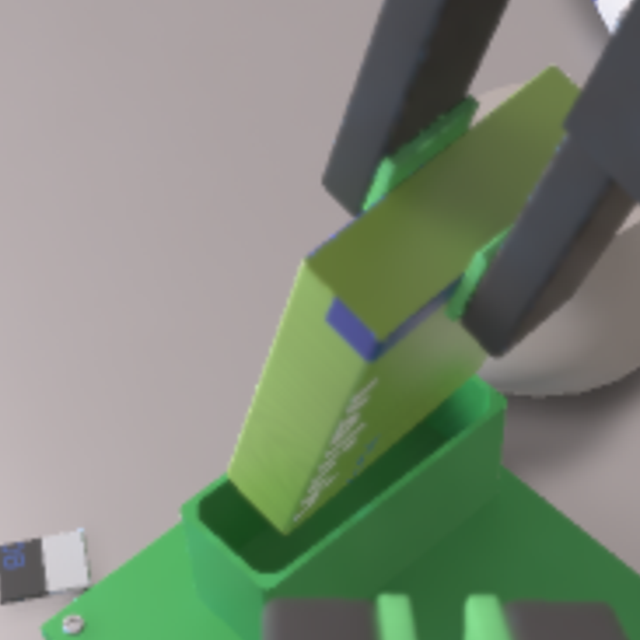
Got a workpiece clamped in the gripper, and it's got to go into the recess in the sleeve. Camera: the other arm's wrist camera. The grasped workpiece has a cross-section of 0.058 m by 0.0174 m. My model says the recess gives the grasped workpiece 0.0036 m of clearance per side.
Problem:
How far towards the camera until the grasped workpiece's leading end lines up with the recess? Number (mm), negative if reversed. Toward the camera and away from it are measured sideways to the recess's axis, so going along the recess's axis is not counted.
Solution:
1

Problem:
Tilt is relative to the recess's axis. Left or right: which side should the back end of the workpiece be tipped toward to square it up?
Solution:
Left

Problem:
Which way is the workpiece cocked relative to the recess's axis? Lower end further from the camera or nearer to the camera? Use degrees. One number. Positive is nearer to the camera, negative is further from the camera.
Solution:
-14

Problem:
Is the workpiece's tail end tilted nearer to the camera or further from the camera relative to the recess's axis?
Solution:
nearer

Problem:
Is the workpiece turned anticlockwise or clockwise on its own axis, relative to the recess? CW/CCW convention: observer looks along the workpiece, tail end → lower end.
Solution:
anticlockwise

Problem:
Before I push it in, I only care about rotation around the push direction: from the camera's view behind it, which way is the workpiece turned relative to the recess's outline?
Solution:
Counterclockwise
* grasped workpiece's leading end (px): (356, 419)
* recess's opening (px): (345, 454)
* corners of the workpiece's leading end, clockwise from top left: (223, 473), (424, 307), (483, 367), (284, 537)
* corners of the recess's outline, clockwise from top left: (187, 509), (417, 337), (500, 401), (266, 582)
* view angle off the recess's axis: 38°
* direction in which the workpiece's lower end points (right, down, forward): [-0.18, 0.28, 0.94]
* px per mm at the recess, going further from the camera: 3.9
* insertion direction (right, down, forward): [0.05, 0.50, 0.86]
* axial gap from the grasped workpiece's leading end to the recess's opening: 10 mm
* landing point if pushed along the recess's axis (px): (357, 450)
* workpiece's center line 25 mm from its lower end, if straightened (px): (354, 334)
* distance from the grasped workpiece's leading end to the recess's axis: 3 mm
